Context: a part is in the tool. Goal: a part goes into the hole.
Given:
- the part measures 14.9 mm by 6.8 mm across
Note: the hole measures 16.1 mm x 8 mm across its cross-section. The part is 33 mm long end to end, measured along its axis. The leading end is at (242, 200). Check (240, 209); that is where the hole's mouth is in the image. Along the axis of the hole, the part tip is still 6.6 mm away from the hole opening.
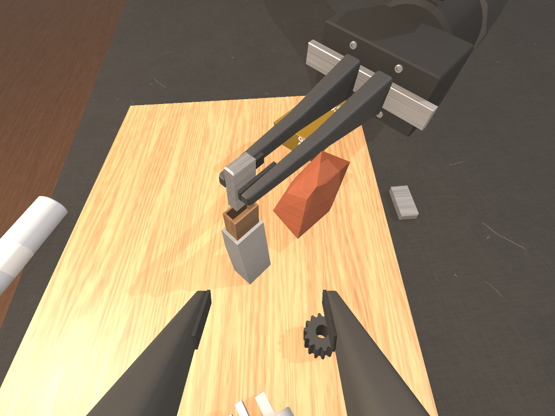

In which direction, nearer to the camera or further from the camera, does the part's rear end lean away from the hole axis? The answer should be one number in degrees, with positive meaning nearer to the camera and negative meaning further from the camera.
-1
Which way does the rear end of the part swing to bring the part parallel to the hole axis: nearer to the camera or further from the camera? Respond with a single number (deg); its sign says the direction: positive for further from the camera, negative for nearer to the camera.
-1
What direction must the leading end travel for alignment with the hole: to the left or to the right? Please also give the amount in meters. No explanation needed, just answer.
0.0013 m left
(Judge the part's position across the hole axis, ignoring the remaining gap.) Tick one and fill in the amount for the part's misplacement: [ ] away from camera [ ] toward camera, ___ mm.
Away from camera, 1.4 mm
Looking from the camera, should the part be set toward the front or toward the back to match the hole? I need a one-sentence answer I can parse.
It should be set toward the front.
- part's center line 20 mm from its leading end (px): (240, 179)
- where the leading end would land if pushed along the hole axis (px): (242, 206)
